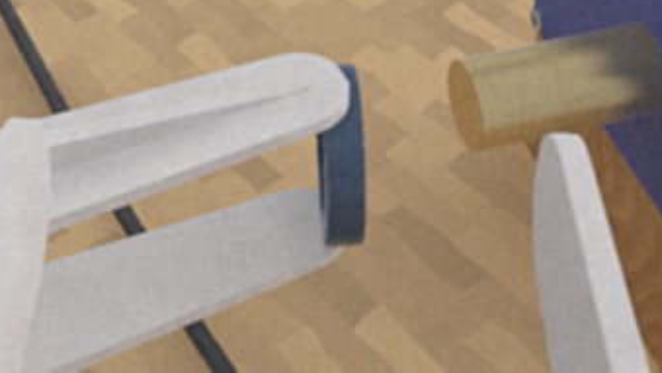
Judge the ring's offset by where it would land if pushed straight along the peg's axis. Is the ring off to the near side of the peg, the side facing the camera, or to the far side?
near
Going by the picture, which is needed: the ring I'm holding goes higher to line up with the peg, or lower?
higher
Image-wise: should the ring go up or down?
Up
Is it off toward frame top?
No
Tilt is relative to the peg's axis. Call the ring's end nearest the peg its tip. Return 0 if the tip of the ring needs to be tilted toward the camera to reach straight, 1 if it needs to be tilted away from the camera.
1
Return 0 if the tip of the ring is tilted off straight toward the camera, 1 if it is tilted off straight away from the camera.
0
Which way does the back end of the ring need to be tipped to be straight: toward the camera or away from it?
The back end needs to be tipped toward the camera.
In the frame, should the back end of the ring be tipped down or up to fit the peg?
down
